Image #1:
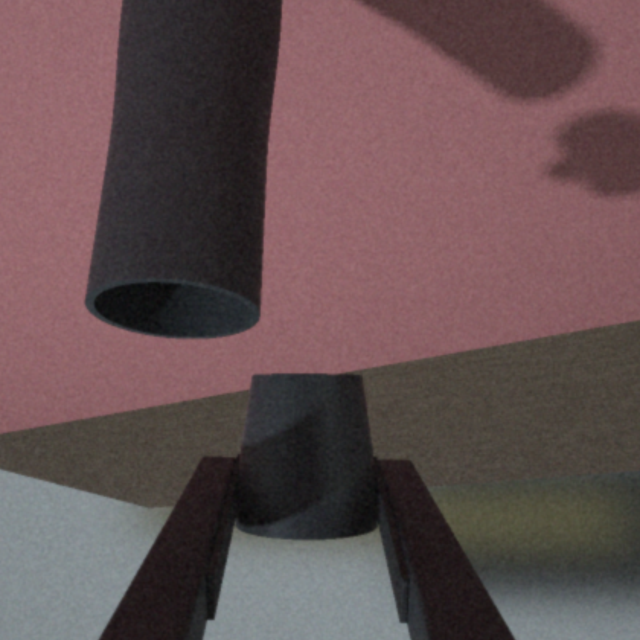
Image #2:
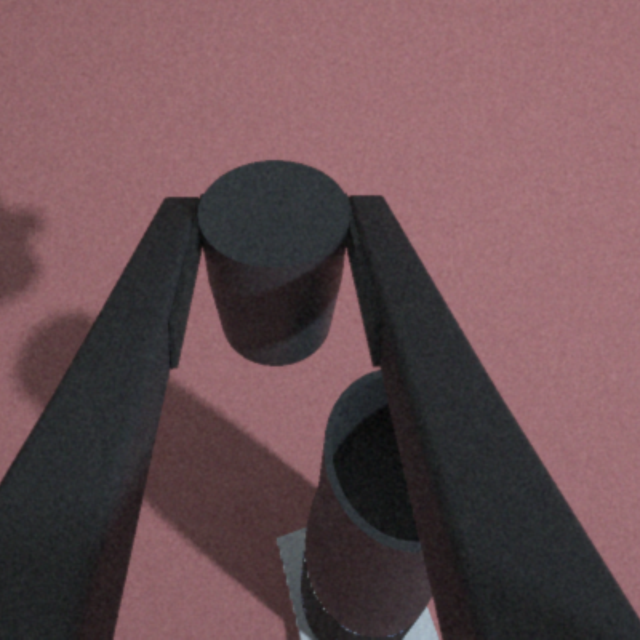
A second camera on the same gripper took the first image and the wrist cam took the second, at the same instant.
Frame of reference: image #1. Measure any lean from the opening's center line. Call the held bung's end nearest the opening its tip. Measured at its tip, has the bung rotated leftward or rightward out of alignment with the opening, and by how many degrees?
Leftward, 2°
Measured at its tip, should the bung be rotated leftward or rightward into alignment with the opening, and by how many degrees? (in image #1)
Rightward, 2°
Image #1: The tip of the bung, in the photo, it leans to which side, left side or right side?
left
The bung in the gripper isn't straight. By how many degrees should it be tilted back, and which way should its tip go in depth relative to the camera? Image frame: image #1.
13°, tip away from the camera
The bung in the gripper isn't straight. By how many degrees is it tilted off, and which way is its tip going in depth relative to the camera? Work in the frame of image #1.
13°, tip toward the camera
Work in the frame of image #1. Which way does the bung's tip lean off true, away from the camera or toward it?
Toward
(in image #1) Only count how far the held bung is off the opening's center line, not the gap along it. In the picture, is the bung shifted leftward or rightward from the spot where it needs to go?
It's shifted rightward.
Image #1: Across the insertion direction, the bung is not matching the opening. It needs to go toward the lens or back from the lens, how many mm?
Toward the lens, 19 mm.
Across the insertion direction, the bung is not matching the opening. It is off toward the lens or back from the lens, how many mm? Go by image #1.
Back from the lens, 19 mm.
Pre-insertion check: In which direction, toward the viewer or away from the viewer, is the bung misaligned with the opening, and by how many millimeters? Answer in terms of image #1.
Away from the viewer, 19 mm
